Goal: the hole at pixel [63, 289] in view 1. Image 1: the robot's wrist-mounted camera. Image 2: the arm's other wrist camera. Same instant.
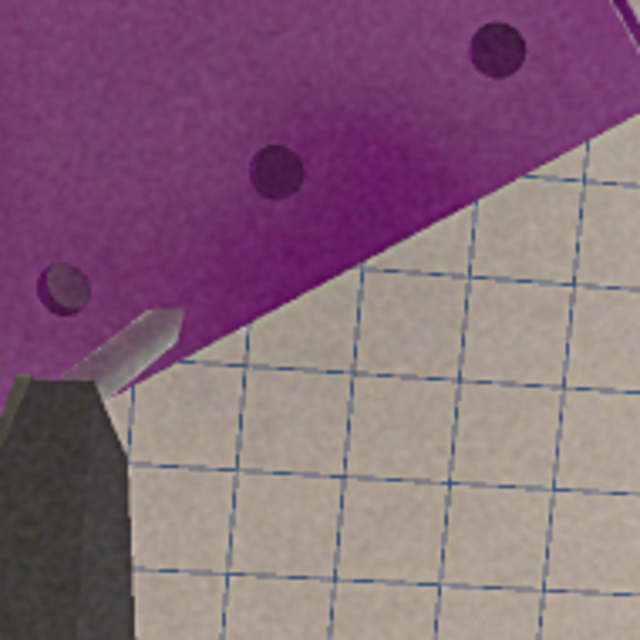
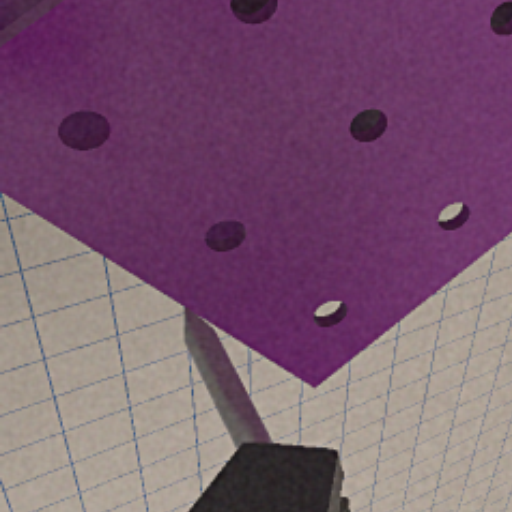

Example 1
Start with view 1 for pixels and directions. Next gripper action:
Tilt the gripped pin's back end 2.7° to the right, pivoting on its tip. Move the gripped pin 17.7 mm to the left and 3.4 mm toward the bottom of the picture. Then push it straight in.

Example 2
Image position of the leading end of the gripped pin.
[181, 310]

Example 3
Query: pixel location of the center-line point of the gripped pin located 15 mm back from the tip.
[115, 363]

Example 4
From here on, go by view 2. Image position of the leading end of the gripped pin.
[186, 309]

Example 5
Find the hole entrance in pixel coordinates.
[84, 130]

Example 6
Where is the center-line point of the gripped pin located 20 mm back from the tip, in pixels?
[238, 412]

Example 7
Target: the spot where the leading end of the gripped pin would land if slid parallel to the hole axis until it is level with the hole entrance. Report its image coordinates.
[149, 230]

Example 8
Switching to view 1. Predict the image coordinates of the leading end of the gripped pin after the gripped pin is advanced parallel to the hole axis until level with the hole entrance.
[233, 260]

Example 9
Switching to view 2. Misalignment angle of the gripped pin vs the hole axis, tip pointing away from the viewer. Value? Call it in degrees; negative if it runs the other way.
2.6

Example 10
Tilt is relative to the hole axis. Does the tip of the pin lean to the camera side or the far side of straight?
It leans to the far side, by 2.6°.
